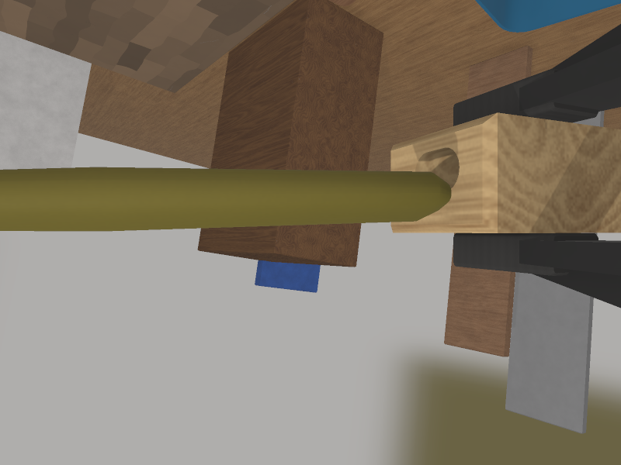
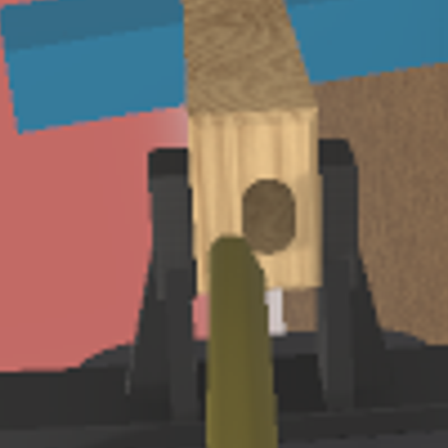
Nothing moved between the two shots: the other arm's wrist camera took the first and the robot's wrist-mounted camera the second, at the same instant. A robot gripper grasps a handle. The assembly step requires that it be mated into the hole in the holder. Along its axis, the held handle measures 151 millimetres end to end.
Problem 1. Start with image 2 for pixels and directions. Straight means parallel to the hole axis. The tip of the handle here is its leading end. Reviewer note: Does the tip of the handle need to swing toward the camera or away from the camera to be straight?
The tip needs to swing 2° toward the camera.
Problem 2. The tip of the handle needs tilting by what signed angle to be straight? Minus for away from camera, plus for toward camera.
+2°
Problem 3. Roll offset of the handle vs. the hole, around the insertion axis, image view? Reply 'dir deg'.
ccw 25
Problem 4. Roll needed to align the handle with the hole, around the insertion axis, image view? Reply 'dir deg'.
cw 25
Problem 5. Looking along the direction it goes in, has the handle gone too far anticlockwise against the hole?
Yes
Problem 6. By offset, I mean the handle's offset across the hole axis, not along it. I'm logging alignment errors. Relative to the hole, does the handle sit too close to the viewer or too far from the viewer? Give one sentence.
It sits too far from the viewer.
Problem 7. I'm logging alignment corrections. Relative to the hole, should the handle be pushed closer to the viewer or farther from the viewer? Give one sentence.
It should be pushed closer to the viewer.
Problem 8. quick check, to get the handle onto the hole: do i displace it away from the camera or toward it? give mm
toward the camera, 4.4 mm
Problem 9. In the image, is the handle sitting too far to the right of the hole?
No
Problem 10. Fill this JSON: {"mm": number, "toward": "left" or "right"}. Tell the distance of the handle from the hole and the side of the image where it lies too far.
{"mm": 5.8, "toward": "left"}
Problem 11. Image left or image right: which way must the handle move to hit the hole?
Image right
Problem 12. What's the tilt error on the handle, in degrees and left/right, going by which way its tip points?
2° right
